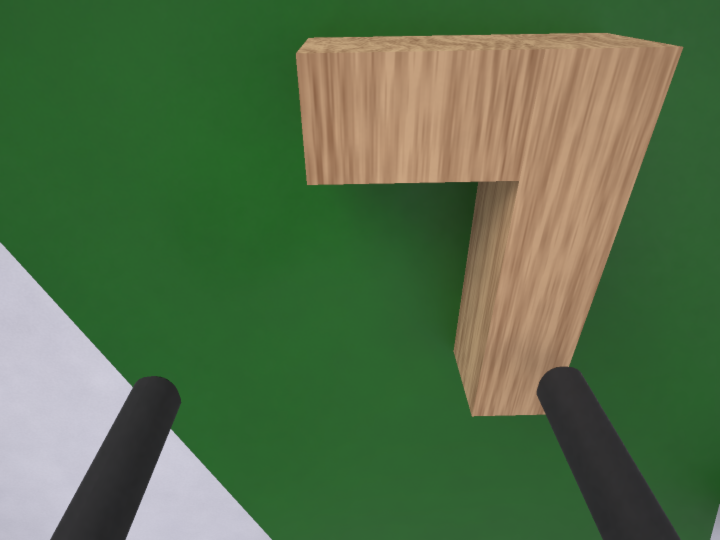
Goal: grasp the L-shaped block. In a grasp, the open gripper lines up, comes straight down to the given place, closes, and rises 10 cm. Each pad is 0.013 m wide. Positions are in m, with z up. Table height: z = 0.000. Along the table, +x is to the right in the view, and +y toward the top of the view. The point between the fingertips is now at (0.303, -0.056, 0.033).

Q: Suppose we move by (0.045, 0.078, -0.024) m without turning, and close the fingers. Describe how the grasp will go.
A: A finger hits the L-shaped block on the way in.

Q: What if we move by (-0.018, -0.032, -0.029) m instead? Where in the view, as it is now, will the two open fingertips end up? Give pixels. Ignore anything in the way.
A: (176, 387) and (432, 381)

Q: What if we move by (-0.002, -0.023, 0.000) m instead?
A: (192, 446) and (510, 438)
